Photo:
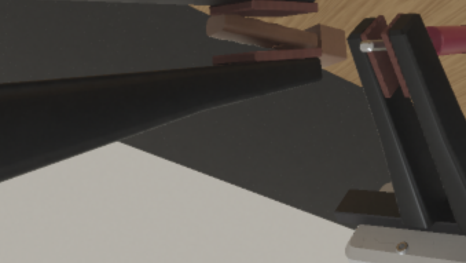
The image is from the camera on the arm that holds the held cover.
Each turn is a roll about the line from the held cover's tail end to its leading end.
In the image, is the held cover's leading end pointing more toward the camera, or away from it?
away

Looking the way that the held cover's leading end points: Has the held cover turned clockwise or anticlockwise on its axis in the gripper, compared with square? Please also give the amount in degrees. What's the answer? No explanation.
anticlockwise, 11°

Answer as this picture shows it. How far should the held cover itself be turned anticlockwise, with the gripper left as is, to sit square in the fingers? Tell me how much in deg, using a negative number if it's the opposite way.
-11

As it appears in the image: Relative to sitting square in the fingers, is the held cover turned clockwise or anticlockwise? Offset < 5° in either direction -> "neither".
anticlockwise
